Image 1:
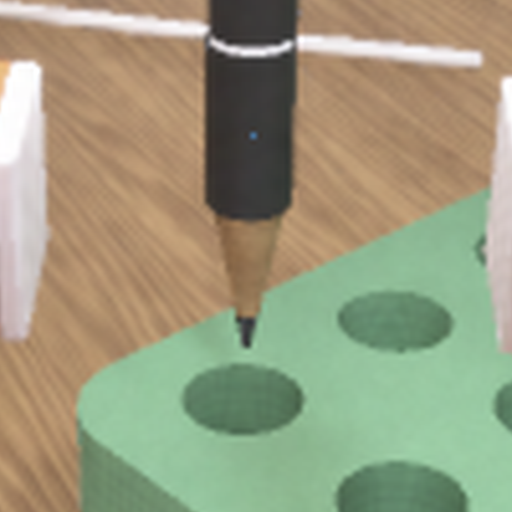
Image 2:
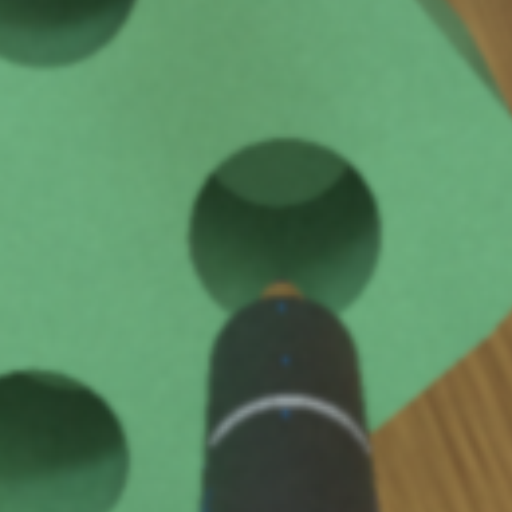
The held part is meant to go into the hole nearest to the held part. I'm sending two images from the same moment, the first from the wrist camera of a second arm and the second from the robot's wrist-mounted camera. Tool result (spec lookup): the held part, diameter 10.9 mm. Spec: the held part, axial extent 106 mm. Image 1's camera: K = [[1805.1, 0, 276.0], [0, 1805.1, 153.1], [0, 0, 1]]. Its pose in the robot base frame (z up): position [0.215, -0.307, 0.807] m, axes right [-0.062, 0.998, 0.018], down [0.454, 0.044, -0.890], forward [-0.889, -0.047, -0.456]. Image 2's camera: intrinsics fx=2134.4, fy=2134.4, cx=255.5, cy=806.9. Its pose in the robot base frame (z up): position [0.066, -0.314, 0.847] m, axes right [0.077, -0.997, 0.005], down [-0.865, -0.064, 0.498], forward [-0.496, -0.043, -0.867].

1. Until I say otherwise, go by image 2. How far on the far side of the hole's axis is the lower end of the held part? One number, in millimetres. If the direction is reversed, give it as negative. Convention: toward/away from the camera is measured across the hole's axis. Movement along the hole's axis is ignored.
2.0
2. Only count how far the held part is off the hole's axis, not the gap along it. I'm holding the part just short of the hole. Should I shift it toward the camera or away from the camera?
I should shift it toward the camera.
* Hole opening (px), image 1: (242, 398)
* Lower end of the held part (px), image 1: (246, 346)
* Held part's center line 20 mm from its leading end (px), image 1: (248, 212)
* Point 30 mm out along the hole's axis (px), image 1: (244, 197)
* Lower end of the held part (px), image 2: (281, 284)
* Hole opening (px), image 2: (285, 237)
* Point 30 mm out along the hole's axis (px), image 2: (292, 350)
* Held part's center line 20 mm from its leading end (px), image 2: (283, 362)
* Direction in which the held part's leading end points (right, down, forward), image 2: [0.00, -0.49, 0.87]
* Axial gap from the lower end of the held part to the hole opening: 6.8 mm
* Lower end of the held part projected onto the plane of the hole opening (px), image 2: (279, 261)
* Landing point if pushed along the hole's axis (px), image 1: (245, 389)
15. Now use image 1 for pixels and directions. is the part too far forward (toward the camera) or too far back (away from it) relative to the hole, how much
too far back, 2.0 mm
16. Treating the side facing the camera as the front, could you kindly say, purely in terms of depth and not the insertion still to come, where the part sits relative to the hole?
Behind it
